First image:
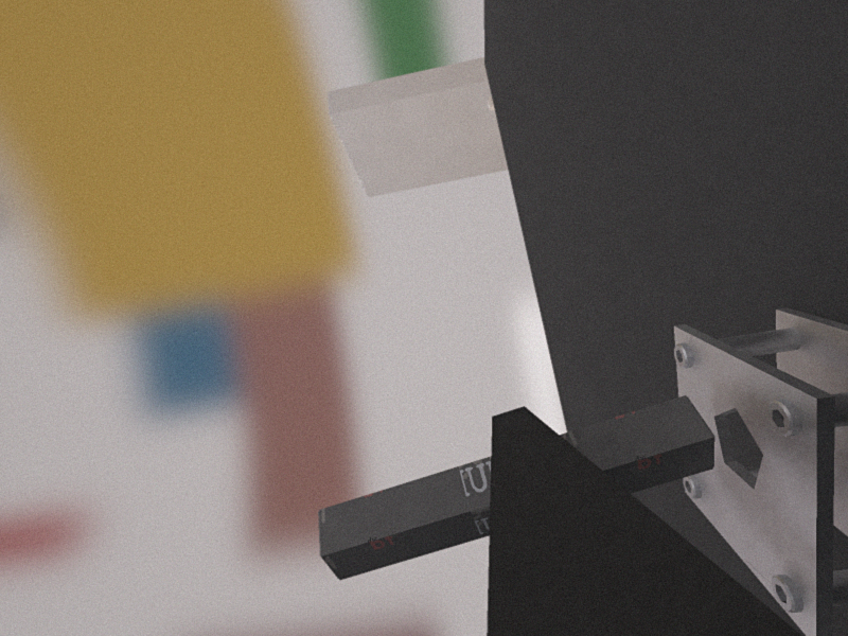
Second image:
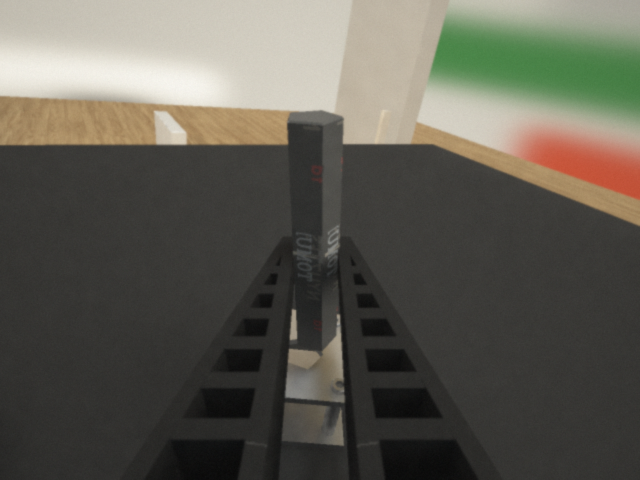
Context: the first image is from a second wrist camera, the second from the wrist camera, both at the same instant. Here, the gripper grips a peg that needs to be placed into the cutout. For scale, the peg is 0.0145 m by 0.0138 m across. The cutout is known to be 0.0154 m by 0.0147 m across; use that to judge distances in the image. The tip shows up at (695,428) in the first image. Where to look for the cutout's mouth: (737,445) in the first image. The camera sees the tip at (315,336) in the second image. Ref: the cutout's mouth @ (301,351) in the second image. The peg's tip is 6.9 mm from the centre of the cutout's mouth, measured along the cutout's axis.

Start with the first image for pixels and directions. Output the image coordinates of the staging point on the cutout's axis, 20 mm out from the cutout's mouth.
(631,459)
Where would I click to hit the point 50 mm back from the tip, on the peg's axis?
(454,502)
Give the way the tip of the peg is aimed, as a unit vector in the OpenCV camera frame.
[0.94, -0.32, -0.07]
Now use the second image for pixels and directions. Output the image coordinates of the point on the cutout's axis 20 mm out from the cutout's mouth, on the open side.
(308,309)
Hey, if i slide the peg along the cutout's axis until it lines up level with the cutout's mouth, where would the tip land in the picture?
(312,350)
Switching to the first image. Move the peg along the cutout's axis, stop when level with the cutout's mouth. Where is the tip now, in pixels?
(732,423)
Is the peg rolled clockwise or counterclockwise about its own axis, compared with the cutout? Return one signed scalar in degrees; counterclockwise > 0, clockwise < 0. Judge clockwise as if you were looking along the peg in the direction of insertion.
-1
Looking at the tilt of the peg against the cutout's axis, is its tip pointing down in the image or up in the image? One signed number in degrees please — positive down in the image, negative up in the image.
-9
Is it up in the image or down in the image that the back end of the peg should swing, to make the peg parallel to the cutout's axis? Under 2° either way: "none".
Up
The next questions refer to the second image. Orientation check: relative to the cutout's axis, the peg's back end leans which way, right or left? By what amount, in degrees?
Left, 8°
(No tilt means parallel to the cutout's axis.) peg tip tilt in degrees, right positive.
8
